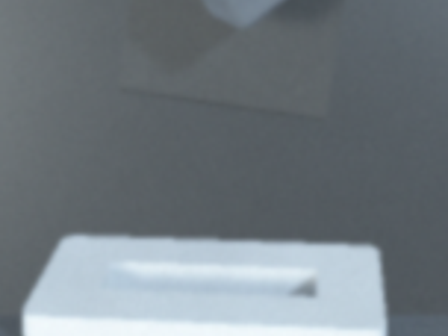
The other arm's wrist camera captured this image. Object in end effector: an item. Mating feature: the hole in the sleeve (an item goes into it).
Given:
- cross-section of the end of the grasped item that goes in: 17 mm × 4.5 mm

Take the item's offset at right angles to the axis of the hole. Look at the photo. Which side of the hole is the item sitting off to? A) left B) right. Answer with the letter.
B
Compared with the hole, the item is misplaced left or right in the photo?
Right
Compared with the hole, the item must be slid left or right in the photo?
Left
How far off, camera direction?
3.6 mm too far from the camera.
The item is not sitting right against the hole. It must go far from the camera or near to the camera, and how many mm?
Near to the camera, by 3.6 mm.
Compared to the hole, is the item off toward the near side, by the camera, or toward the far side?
Toward the far side, 3.6 mm.
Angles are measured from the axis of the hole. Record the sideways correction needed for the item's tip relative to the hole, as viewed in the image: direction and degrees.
Right, 8.1°
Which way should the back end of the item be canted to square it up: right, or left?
It should be canted left.
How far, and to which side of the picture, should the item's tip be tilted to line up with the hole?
8.1° to the right
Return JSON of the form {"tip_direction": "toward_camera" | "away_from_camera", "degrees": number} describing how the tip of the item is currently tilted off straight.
{"tip_direction": "toward_camera", "degrees": 3.1}
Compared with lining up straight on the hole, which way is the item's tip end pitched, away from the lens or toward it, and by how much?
Toward the lens, 3.1°
